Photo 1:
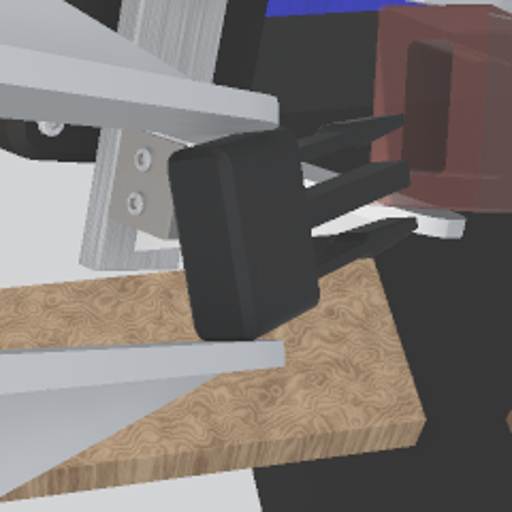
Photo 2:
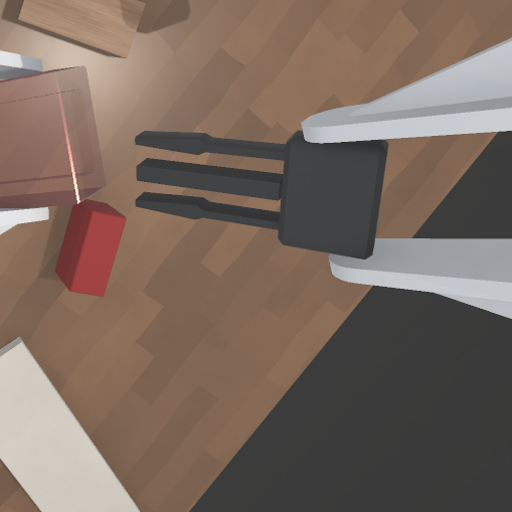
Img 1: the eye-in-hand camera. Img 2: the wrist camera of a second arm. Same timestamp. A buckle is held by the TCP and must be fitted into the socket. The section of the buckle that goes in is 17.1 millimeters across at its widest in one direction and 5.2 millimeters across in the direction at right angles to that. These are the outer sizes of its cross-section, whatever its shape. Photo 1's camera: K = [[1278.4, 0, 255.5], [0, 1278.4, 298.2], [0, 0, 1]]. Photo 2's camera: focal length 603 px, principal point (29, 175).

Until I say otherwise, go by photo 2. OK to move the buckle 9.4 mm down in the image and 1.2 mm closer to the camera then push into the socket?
Not yet. That move goes the wrong way. Swing the buckle's back end 13 deg up in the image and 3 deg farther from the camera, pivoting on its tip. Turn it 7 deg clockwise, as seen from its back end. Shift the buckle 9.4 mm up in the image and 1.2 mm closer to the camera. Then guide it straight in.
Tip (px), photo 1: (393, 173)
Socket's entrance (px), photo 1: (426, 107)
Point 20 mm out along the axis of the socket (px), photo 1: (372, 95)
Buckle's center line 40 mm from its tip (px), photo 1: (228, 241)
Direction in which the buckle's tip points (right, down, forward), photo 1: [0.53, -0.26, 0.81]
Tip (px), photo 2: (140, 168)
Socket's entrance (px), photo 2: (83, 131)
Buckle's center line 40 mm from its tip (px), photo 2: (353, 196)
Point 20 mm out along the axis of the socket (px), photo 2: (173, 118)
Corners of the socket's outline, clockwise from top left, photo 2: (69, 90), (81, 88), (96, 170), (84, 176)
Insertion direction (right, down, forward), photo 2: [-0.87, 0.10, 0.49]
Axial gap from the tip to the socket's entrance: 11.3 mm
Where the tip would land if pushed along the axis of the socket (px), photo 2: (90, 174)
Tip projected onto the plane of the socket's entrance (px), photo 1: (422, 175)
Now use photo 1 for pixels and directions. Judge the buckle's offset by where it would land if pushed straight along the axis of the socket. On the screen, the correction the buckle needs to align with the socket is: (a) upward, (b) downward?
(a) upward
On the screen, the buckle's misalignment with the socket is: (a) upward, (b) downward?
(b) downward
